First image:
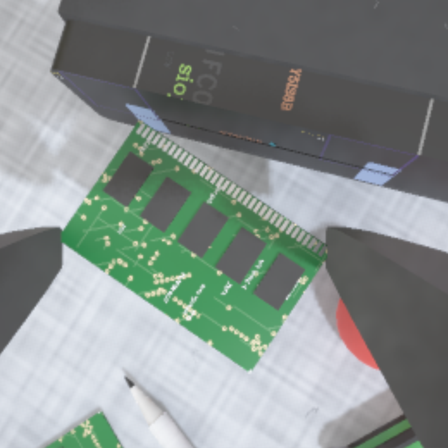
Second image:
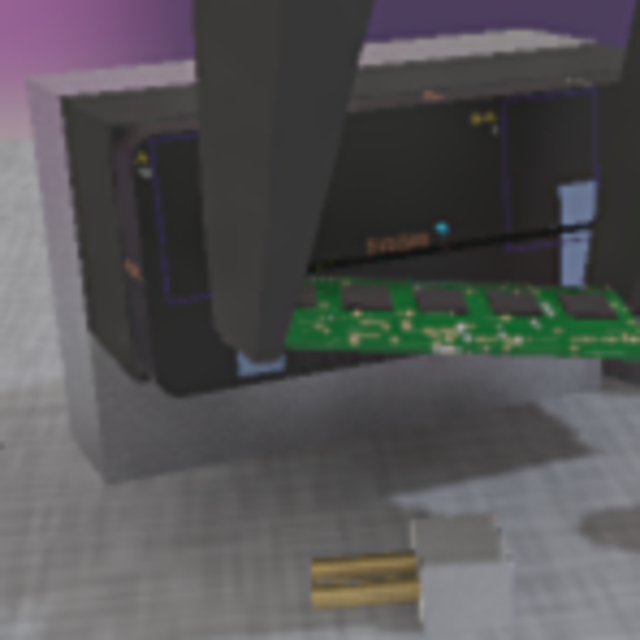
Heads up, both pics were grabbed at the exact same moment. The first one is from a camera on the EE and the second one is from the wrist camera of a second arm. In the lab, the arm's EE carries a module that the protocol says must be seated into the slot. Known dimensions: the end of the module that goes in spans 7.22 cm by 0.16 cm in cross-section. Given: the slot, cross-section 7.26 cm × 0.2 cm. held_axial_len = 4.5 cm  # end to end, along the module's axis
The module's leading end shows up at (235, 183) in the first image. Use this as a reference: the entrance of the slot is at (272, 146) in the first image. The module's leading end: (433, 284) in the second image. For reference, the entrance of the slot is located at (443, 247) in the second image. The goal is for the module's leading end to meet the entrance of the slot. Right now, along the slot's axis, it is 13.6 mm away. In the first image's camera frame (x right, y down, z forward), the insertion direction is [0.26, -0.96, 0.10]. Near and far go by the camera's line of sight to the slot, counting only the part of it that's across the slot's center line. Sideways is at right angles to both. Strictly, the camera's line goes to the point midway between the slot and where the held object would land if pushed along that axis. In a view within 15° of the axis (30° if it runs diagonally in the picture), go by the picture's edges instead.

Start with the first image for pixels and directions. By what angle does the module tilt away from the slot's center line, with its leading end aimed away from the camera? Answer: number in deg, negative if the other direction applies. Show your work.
If it were straight, the module would be seen about 83° from end-on
It's seen about 85° from end-on
Its back end leans 85 - 83 = 2° away from the camera, so its leading end points toward the camera
Final answer: -2
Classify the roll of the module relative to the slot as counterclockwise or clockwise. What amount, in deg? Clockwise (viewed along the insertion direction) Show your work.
Across its leading end, its midline runs from (143, 122) to (328, 246)
Matched to the slot, that would run from (146, 125) to (330, 246)
So it's rolled about 6° clockwise
Final answer: 6 degrees clockwise
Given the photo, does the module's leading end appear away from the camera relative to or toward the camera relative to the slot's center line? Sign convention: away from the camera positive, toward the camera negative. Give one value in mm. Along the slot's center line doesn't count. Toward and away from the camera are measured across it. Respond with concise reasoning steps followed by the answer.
The first image: leading end at (235, 183), slot at (272, 146)
The second image: leading end at (433, 284), slot at (443, 247)
Let g be the gap along the axis, d the offset away from the first image's camera, and s the offset to the right in the first image
s ≈ -8.3 mm
In the first image it looks 14.1 mm out along the axis: 0.98 g + 0.21 d + 0.01 s = 14.1
In the second image it looks 7.5 mm across the axis (down is positive): 0.89 d - 0.45 s = 7.5
Solving: g = 13.6 mm, d = 4.2 mm
Final answer: 4.2
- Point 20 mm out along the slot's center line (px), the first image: (256, 209)
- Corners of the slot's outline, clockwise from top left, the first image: (163, 119), (389, 173), (387, 174), (164, 120)
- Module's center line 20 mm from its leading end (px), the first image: (198, 236)
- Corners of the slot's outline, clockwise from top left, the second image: (282, 267), (591, 221), (592, 230), (283, 276)
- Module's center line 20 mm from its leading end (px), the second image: (442, 311)
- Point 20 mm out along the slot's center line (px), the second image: (485, 268)
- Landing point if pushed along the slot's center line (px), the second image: (406, 270)
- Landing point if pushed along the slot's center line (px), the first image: (246, 142)
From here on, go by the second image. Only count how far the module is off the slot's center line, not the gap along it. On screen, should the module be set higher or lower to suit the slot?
higher
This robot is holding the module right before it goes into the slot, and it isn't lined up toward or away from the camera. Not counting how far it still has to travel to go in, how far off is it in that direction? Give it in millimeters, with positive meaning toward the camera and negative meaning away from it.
+5.4 mm
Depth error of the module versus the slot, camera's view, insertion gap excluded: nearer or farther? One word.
nearer
